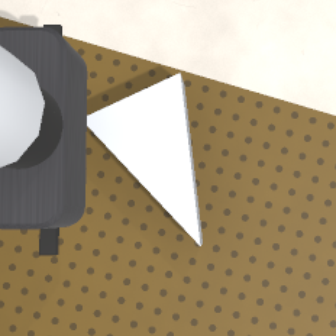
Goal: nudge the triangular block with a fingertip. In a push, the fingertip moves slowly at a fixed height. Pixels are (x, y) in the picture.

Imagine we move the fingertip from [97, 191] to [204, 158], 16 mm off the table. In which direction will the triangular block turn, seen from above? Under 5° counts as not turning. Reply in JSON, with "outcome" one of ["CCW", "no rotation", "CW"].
{"outcome": "CCW"}

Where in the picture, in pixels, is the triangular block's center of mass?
[157, 148]
